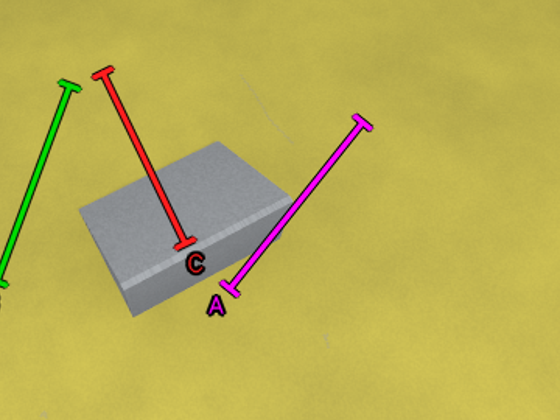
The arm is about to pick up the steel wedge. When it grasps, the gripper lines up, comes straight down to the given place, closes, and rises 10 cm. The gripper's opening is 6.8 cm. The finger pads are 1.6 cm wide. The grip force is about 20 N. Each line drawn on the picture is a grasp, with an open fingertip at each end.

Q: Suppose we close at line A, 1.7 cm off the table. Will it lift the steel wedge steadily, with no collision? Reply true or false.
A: false
